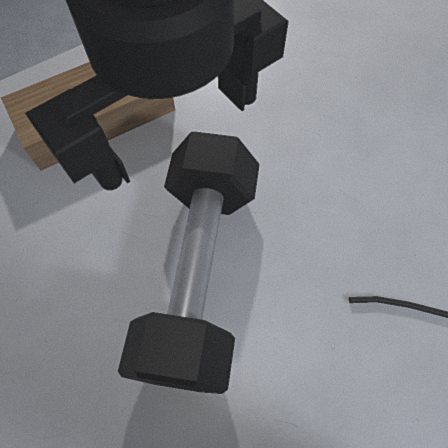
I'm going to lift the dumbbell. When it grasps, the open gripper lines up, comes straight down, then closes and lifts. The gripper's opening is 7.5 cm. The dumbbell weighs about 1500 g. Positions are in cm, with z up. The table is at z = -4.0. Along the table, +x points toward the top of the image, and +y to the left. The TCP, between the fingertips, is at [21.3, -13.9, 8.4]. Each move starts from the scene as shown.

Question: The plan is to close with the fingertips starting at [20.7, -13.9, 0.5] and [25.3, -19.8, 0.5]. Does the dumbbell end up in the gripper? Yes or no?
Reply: No

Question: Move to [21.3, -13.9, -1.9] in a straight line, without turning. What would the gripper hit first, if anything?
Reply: The dumbbell

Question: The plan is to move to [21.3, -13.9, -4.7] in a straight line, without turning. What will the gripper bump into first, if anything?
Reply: The dumbbell

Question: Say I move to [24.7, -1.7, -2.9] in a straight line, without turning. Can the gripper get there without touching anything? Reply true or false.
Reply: true

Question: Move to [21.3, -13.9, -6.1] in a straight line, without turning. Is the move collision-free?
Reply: No
